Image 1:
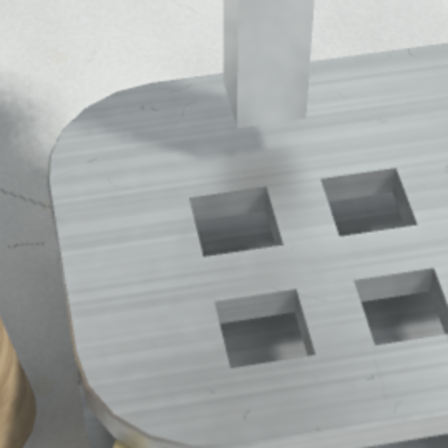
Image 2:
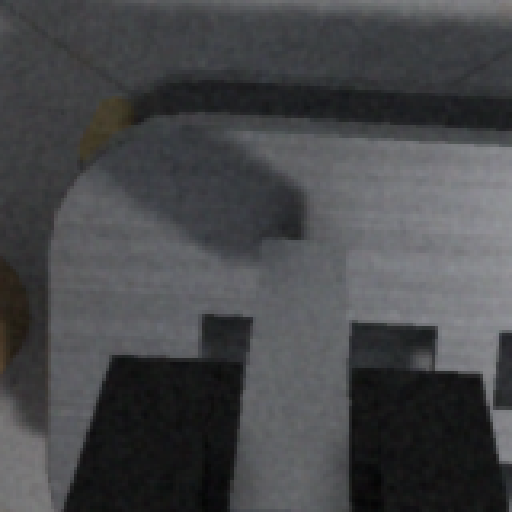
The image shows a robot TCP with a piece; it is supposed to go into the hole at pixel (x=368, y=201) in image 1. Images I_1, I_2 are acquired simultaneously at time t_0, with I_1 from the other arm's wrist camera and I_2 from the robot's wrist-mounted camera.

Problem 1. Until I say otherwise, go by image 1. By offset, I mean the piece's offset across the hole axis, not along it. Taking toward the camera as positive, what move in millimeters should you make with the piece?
10.3 mm
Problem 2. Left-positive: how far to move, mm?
-15.3 mm
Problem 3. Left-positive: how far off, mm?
15.3 mm
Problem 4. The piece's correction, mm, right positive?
15.3 mm
